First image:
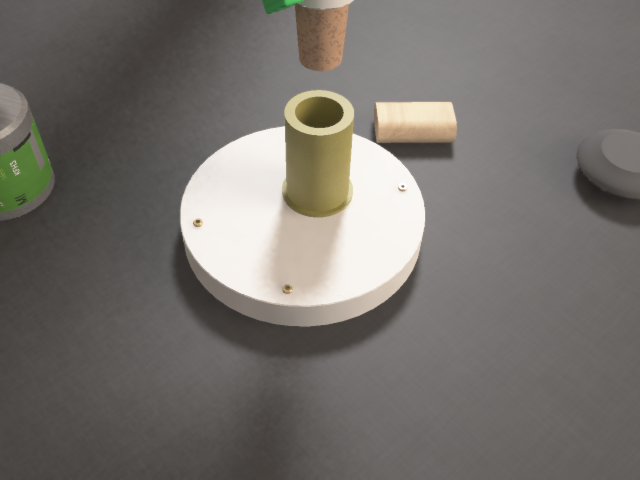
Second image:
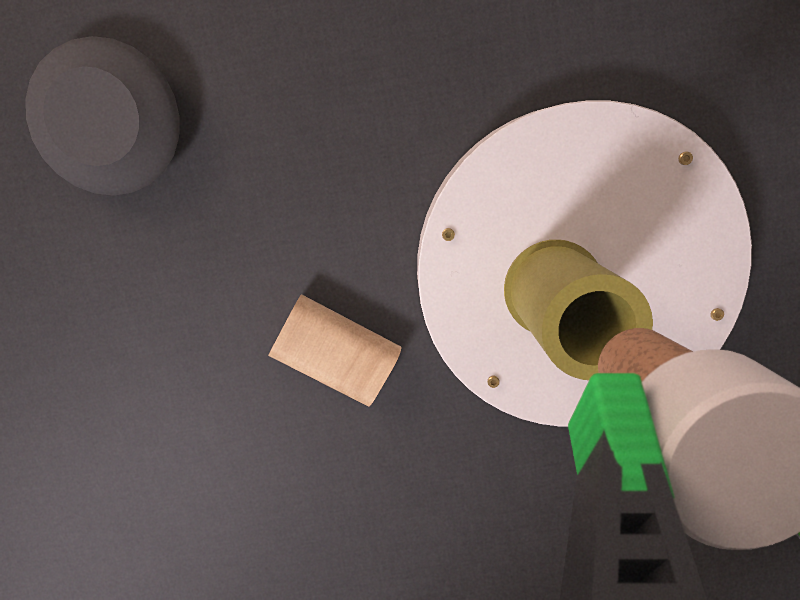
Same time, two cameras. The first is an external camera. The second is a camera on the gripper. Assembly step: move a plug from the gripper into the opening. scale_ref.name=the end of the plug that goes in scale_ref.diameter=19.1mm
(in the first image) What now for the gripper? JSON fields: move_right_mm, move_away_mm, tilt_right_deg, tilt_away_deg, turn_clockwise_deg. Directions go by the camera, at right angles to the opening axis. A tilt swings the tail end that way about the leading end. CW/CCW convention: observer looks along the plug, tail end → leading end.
{"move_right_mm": 0.0, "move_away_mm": 0.0, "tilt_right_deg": 0, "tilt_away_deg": 0, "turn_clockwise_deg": 0}
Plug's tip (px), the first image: [320, 58]
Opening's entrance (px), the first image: [319, 112]
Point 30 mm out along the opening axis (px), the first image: [320, 49]
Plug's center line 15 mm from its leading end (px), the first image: [321, 23]
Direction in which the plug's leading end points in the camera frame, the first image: [-0.02, 0.65, 0.76]
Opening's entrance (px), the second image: [597, 328]
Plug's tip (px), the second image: [636, 364]
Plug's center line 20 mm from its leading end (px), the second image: [677, 402]
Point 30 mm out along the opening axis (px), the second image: [643, 370]
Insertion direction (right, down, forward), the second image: [0.00, -0.24, 0.97]
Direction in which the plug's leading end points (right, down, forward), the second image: [0.00, -0.24, 0.97]
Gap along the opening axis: 26.1 mm
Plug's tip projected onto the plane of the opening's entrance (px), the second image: [597, 328]
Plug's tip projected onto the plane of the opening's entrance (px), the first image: [319, 112]
